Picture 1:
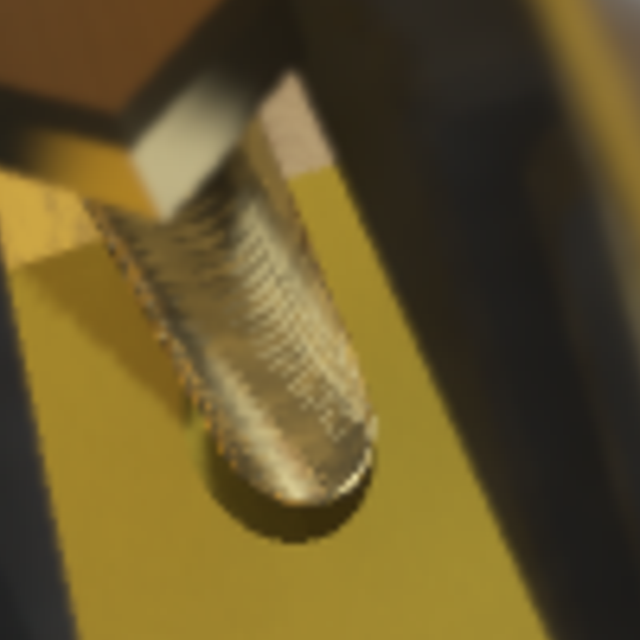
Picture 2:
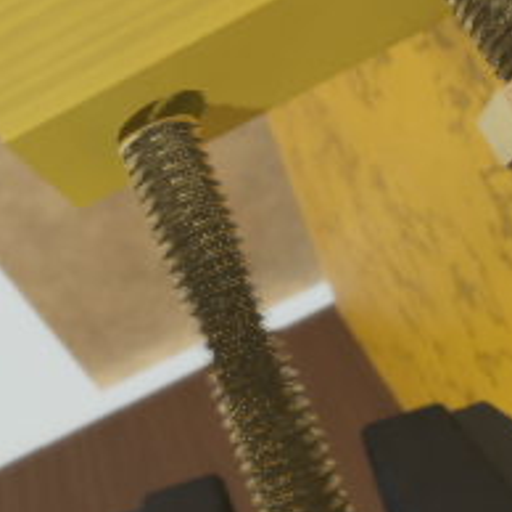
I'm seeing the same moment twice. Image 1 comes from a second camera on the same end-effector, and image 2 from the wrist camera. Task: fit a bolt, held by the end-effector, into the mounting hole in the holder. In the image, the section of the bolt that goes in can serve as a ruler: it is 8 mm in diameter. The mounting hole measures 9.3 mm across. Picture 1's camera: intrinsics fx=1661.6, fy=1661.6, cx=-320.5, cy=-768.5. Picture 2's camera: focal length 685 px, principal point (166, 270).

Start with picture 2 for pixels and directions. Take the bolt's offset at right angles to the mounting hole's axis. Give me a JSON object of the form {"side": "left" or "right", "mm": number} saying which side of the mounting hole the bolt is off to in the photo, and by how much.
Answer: {"side": "left", "mm": 1.0}

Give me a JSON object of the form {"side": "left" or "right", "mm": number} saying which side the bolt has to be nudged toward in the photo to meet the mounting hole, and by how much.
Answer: {"side": "right", "mm": 1.0}

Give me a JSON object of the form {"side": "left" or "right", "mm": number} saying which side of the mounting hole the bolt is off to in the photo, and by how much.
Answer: {"side": "left", "mm": 1.0}

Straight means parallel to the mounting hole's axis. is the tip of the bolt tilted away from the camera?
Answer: no

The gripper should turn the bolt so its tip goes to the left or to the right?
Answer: So the tip goes to the left.
